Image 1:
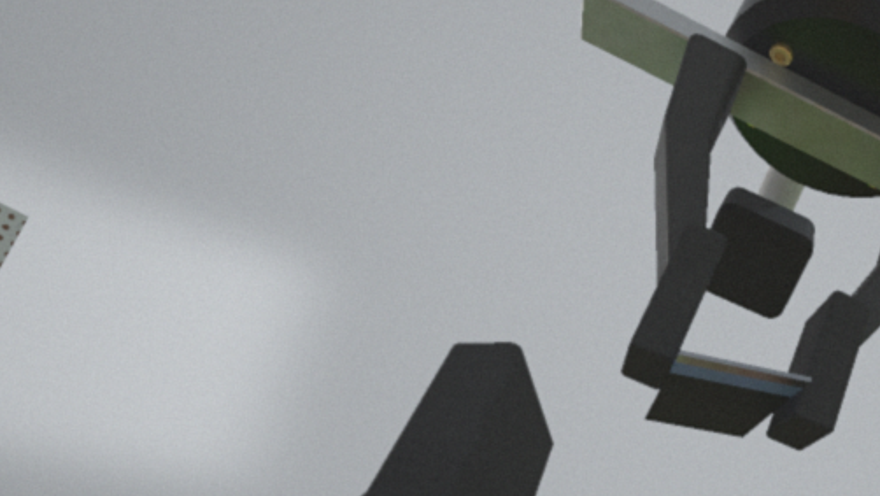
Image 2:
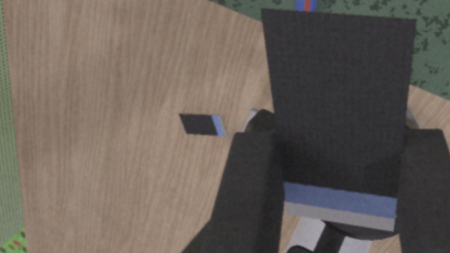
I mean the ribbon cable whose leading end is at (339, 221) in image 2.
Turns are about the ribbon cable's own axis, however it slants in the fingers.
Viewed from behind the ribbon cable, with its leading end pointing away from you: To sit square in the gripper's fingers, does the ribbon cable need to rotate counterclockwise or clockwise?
counterclockwise
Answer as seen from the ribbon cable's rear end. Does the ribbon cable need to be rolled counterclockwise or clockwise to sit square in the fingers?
counterclockwise
